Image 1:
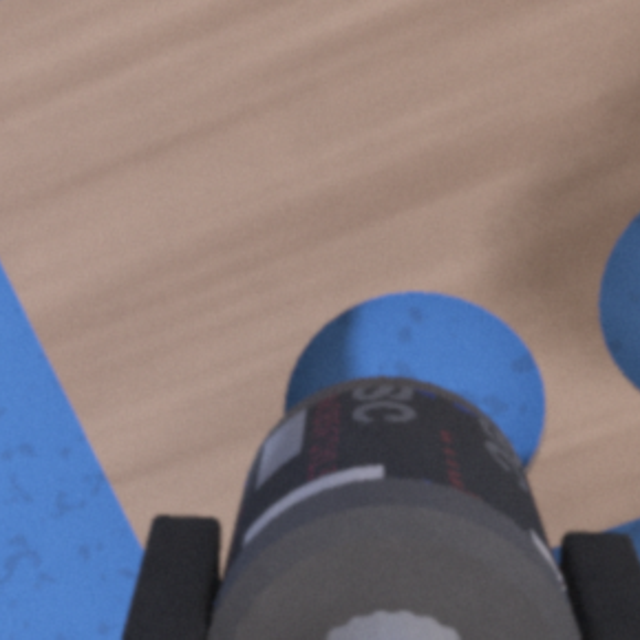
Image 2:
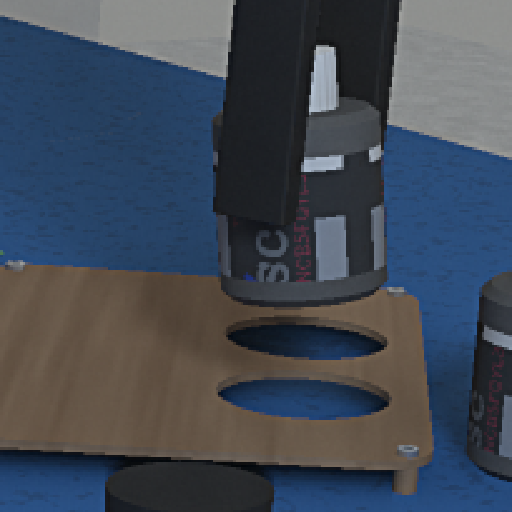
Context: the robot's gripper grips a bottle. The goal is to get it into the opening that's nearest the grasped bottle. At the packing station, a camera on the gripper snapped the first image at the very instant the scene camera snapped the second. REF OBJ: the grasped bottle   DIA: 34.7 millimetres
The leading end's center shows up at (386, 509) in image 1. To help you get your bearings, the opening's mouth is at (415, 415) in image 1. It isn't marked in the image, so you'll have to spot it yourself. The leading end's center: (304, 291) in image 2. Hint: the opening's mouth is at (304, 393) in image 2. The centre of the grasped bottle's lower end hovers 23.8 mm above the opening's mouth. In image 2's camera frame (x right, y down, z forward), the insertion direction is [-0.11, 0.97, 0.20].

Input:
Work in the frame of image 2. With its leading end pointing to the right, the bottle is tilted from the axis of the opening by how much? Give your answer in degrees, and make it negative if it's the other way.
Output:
7
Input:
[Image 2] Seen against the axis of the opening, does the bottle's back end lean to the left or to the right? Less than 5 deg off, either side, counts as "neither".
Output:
Left
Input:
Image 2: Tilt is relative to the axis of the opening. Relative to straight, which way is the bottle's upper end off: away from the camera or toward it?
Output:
Its upper end is off away from the camera.
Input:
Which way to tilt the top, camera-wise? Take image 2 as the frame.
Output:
Toward the camera.
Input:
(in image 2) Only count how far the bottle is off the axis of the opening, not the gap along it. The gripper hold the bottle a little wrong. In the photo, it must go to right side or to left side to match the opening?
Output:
Right side
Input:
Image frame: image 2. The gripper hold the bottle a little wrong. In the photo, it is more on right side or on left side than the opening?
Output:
Left side
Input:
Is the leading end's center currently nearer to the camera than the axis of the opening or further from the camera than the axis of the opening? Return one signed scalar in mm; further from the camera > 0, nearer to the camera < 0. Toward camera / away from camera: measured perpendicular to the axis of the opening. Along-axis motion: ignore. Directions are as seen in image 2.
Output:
-5
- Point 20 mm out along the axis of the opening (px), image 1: (424, 491)
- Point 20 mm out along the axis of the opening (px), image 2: (311, 304)
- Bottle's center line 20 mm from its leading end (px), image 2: (300, 199)
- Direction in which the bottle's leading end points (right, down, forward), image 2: [0.01, 0.98, 0.19]
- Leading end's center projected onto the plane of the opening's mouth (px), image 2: (296, 399)
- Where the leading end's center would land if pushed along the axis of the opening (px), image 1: (380, 416)
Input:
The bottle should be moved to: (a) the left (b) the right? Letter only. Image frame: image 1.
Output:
b
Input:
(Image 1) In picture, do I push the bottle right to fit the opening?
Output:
Yes
